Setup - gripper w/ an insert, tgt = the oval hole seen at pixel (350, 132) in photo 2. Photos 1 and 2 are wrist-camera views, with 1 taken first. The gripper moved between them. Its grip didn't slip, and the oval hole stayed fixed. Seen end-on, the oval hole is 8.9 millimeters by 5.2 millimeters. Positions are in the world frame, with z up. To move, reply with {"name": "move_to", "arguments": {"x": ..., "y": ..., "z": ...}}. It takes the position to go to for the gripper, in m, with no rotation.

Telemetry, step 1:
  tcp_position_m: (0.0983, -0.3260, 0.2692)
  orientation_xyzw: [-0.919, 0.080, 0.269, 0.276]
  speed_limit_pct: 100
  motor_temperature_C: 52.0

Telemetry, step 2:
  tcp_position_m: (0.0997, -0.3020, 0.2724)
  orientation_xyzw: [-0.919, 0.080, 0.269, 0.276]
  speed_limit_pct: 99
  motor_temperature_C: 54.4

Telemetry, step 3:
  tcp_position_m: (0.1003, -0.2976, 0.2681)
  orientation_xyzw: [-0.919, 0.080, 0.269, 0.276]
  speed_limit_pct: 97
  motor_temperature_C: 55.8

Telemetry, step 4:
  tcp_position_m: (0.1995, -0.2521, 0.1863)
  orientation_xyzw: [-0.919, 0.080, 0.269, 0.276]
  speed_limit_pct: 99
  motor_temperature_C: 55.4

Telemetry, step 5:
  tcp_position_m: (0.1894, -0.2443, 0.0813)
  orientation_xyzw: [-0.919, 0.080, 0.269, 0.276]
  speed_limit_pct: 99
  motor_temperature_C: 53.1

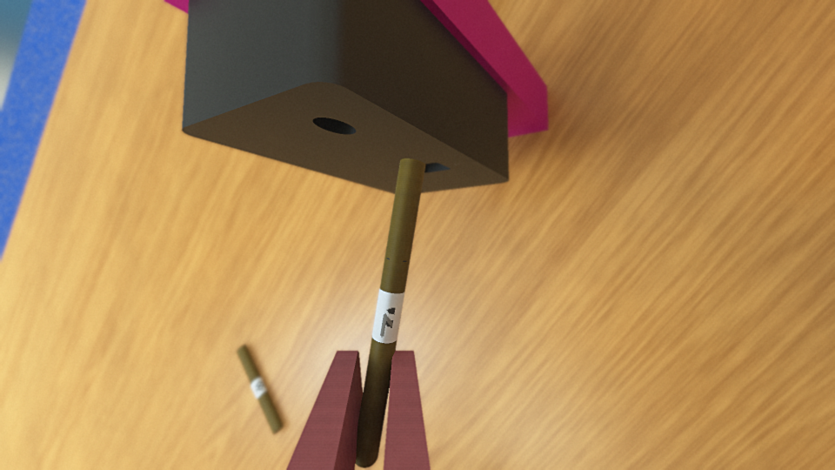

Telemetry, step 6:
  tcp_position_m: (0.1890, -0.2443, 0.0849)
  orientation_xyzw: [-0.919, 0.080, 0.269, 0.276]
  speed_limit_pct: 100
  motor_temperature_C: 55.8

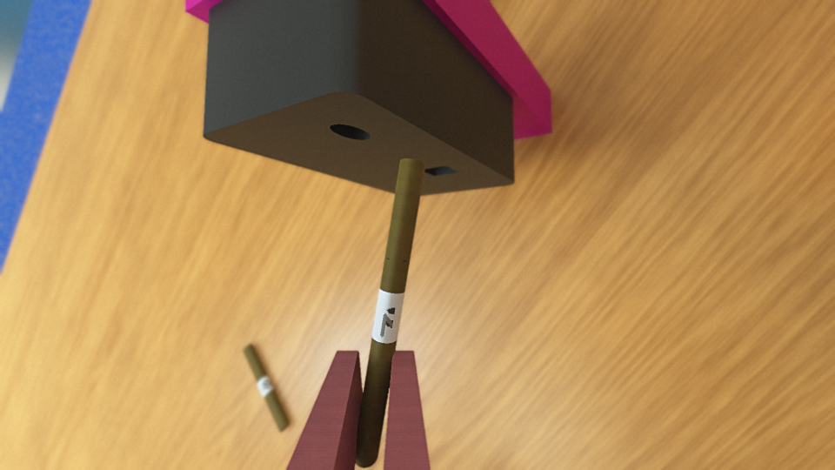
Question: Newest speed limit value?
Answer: 100%
